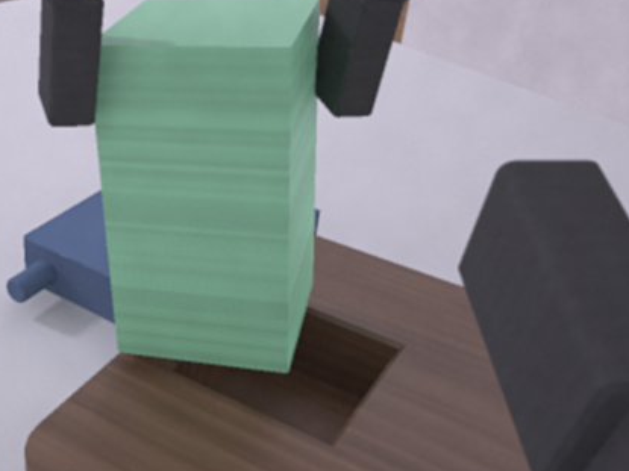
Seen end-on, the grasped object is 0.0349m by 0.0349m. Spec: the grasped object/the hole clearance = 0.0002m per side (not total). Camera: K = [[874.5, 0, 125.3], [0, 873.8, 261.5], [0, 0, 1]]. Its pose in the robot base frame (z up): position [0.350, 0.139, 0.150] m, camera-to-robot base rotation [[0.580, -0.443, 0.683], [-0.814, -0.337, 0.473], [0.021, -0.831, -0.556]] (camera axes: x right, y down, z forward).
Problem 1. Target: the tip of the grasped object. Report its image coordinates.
(219,315)

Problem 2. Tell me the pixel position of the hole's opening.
(288,356)

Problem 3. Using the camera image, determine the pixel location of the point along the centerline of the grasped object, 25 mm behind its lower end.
(216,212)

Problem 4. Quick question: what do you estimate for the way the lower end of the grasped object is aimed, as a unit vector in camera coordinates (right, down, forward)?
[0.08, 0.87, 0.48]

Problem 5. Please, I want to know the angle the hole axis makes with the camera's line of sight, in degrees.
51

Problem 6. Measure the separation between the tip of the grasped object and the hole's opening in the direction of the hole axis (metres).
0.003

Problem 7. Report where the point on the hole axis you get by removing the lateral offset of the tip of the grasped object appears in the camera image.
(290,344)

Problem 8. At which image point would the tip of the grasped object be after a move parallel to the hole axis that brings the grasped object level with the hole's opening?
(218,327)

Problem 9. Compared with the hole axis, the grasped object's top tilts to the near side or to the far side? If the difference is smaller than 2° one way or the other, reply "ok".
Far side

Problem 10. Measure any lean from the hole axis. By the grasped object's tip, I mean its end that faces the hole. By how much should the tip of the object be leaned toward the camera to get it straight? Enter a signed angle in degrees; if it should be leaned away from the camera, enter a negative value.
-4°

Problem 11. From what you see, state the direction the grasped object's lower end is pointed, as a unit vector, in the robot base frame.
[-0.01, -0.13, -0.99]

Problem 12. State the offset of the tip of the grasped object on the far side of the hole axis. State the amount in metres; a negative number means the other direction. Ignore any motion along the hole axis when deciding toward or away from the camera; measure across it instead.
0.006

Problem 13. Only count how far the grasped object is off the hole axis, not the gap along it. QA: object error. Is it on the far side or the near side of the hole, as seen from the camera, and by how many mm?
Far side, 6 mm

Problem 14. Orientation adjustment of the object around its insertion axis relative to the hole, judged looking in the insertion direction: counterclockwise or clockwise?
clockwise

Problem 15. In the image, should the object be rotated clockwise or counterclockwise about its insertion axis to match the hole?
clockwise

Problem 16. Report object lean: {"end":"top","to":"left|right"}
{"end":"top","to":"left"}

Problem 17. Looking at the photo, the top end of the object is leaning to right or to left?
left

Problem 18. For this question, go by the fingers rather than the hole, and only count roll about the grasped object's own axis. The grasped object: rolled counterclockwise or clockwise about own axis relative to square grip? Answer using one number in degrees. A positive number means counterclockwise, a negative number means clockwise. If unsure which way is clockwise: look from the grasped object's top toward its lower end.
-33

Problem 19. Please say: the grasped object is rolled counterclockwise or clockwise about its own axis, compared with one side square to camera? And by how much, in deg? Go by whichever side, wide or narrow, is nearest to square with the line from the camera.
14° clockwise

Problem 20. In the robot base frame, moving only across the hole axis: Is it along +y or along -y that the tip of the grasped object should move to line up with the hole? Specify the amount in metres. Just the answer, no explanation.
0.017 m -y

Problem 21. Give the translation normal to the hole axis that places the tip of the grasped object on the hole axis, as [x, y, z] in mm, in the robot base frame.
[0.4, -16.7, 0.0]

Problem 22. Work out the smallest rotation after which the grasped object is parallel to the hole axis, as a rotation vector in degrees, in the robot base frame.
[8, -1, 0]
